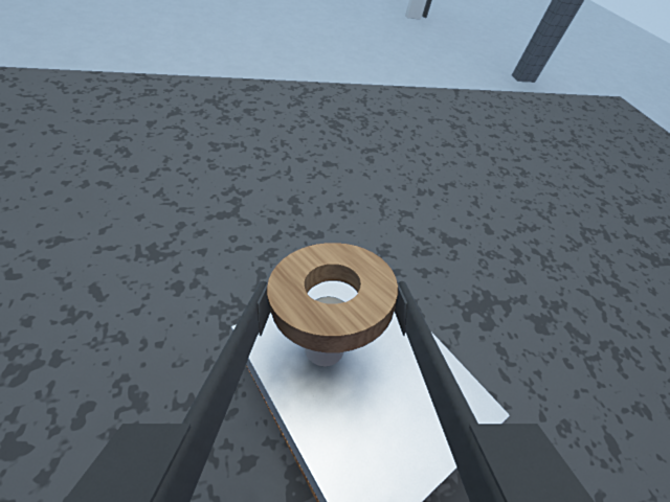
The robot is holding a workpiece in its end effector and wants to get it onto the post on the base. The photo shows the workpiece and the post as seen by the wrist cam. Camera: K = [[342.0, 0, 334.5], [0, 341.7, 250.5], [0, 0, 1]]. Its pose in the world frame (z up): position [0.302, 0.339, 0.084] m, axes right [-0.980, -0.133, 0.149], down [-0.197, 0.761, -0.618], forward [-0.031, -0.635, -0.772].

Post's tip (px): (329, 312)
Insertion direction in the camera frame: [-0.10, 0.68, 0.73]
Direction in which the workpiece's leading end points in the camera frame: [0.00, 0.77, 0.63]
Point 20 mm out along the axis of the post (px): (334, 287)
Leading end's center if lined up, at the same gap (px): (332, 299)
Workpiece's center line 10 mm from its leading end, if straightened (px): (334, 286)
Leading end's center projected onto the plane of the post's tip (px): (330, 313)
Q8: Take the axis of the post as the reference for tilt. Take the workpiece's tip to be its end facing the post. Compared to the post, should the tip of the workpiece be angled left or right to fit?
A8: Left.
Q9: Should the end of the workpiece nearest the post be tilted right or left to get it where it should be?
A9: left
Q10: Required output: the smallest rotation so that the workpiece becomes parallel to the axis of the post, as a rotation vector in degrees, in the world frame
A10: [-7, -7, 0]
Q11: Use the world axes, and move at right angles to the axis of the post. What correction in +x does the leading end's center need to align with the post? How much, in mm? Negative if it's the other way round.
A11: 0.3
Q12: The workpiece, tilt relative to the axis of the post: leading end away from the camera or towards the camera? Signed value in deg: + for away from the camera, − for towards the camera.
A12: -7
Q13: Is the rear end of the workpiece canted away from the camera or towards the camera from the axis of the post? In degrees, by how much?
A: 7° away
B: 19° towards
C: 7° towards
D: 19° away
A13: A
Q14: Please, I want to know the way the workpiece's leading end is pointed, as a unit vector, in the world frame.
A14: [-0.17, 0.18, -0.97]
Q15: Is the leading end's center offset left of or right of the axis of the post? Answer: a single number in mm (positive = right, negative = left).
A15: 0.3
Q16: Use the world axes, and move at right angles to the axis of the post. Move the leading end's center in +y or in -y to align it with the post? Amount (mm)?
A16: -y, 0.1 mm
